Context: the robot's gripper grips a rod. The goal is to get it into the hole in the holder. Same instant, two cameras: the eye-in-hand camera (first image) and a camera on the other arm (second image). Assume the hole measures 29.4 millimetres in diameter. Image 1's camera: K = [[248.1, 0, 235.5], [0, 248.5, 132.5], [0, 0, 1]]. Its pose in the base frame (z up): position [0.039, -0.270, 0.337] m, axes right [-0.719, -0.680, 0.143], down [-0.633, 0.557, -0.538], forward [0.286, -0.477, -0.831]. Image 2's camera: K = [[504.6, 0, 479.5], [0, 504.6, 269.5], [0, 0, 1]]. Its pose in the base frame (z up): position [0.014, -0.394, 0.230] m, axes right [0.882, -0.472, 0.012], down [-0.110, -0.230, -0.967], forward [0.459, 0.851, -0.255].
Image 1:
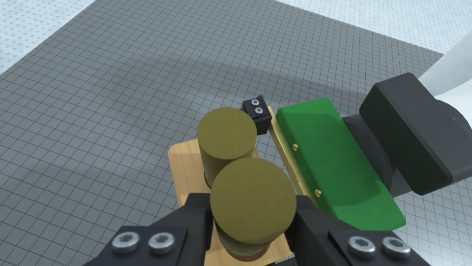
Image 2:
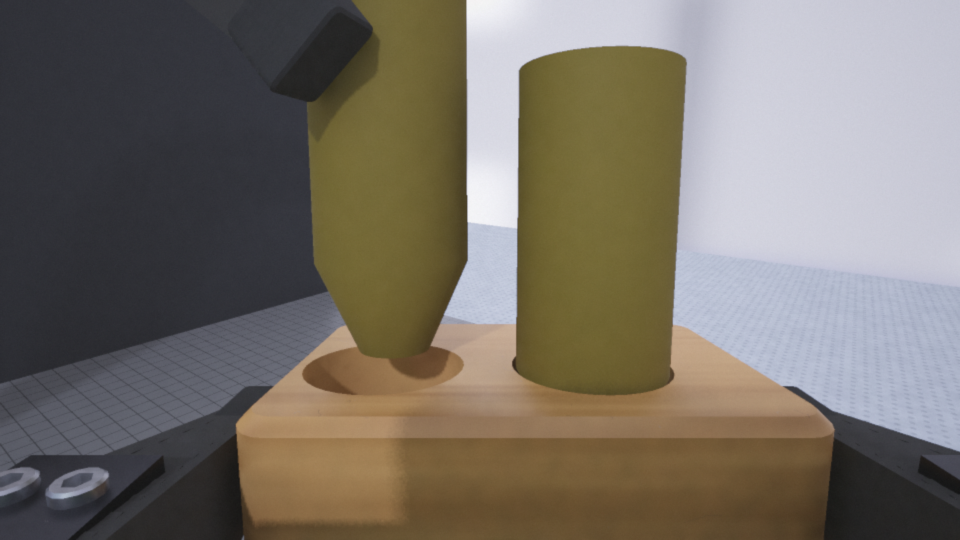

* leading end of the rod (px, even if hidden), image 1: x=242, y=230
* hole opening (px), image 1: x=246, y=233
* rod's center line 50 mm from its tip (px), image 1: x=248, y=210
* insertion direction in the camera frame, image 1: [-0.03, 0.50, 0.86]
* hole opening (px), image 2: x=385, y=365
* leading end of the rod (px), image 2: x=395, y=347
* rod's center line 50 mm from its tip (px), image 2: x=388, y=73
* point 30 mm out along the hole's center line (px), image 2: x=380, y=203
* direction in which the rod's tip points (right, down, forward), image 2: [0.00, 0.99, 0.13]
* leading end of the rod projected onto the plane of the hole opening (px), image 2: x=395, y=361
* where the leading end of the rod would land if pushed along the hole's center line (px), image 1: x=242, y=231

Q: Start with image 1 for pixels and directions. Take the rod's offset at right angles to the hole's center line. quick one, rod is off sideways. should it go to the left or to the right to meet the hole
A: to the right

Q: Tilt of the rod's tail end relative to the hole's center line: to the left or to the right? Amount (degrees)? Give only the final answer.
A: 0°

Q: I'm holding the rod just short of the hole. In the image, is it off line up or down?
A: up

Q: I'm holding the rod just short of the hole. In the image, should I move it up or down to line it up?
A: down

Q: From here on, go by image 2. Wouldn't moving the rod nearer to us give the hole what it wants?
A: Yes

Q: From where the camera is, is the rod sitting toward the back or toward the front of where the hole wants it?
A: back
